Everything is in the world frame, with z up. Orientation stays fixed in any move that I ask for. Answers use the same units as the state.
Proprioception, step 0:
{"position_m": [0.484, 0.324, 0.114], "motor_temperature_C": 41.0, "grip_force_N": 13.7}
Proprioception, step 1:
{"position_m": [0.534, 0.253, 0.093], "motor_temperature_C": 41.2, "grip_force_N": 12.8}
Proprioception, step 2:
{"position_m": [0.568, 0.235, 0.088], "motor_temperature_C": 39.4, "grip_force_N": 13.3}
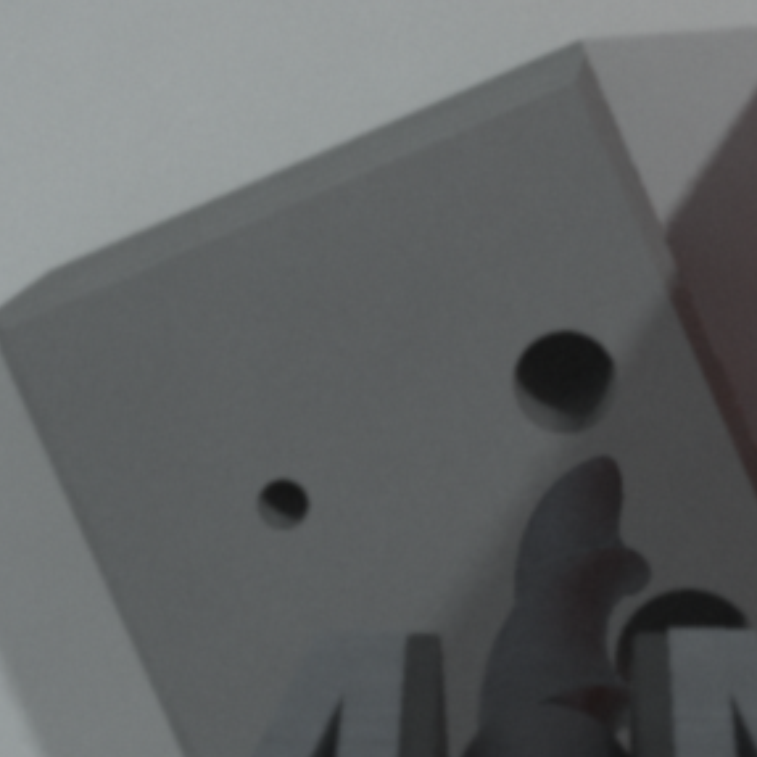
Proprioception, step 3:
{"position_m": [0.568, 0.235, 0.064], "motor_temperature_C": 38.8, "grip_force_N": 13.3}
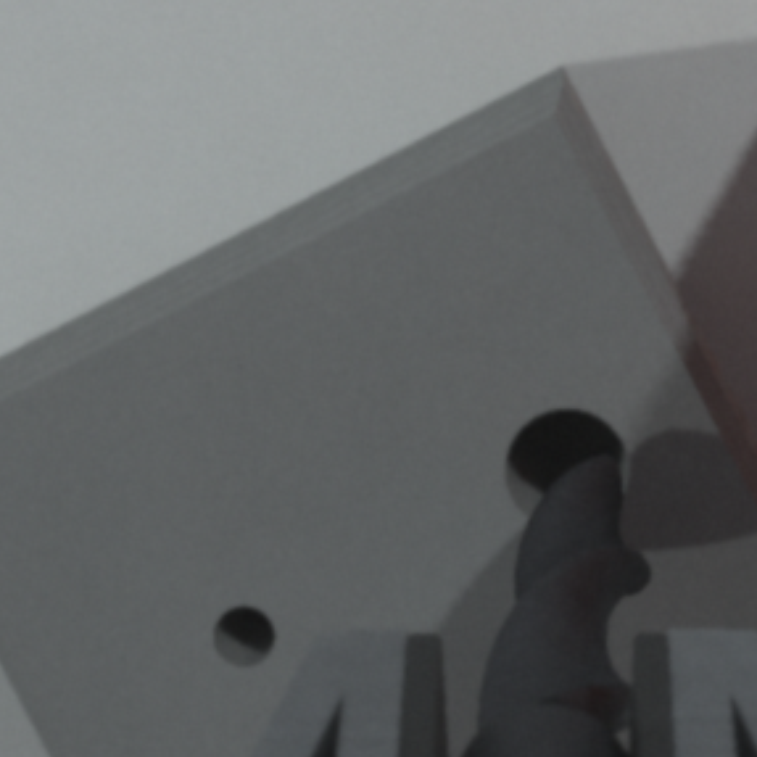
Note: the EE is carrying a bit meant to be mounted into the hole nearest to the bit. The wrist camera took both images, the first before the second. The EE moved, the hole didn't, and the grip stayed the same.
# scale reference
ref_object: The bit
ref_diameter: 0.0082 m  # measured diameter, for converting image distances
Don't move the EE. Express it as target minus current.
[0.000, 0.000, 0.000]
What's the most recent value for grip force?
13.3 N
